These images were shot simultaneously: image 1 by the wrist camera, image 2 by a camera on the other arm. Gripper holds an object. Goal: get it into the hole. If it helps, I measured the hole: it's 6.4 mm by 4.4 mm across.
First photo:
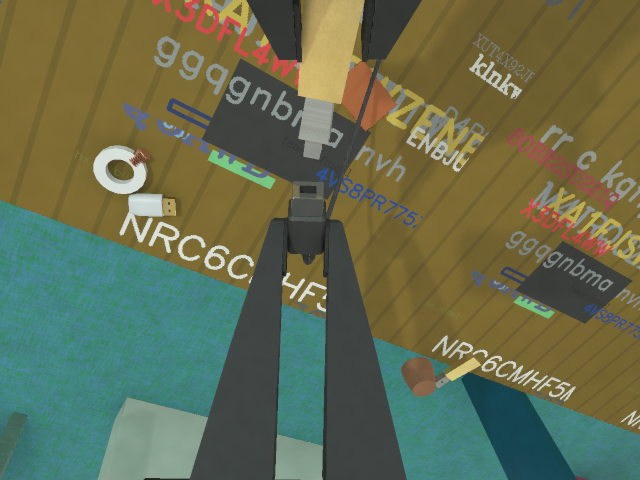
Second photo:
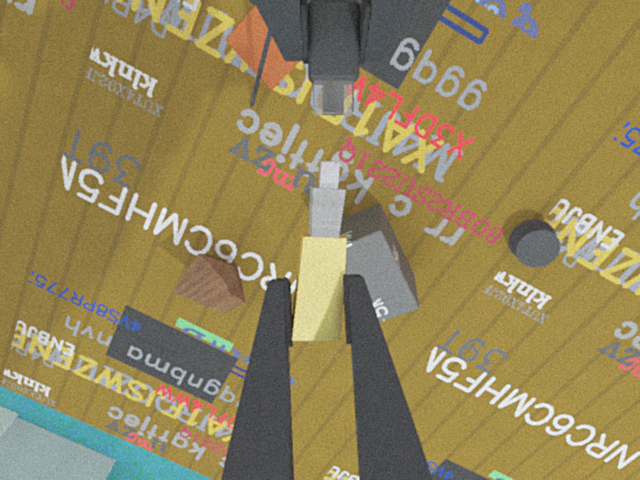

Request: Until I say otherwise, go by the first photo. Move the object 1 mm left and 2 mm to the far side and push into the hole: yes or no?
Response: No. That move goes the wrong way. Tilt the object's back end 5 deg left, pivoting on its tip. Roll it 9 deg counterclockwise, as seen from its back end. Move the object 1 mm left and 2 mm to the near side. Then guide it straight in.
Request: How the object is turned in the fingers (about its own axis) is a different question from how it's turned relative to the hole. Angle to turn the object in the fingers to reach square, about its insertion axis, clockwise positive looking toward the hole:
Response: -9°
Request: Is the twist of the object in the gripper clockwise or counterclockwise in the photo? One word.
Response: clockwise
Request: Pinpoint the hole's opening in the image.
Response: (308, 189)
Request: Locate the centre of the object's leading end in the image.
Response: (311, 155)
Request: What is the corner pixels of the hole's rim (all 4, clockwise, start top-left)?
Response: (299, 185), (316, 185), (316, 193), (299, 193)
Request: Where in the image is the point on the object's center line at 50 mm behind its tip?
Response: (333, 11)
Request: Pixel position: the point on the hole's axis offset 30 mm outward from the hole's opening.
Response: (311, 120)
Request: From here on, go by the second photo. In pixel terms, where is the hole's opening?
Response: (332, 114)
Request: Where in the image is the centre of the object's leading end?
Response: (329, 161)
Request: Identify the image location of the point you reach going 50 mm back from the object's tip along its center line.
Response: (317, 311)
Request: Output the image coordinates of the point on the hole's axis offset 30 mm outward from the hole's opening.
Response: (332, 211)
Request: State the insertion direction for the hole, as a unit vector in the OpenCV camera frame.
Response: [0.00, -0.98, -0.20]
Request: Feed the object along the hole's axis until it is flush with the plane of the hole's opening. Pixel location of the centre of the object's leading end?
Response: (329, 114)
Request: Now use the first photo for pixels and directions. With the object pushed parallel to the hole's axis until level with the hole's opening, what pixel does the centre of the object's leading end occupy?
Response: (310, 185)
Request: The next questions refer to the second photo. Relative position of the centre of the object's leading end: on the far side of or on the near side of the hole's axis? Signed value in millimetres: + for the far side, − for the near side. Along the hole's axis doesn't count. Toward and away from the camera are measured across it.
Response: +2
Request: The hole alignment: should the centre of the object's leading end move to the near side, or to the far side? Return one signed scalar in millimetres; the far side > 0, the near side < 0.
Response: -2
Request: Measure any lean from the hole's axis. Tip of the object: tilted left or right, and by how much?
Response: Right by 5°
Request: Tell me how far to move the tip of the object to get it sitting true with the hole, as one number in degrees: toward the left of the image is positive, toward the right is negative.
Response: 5°
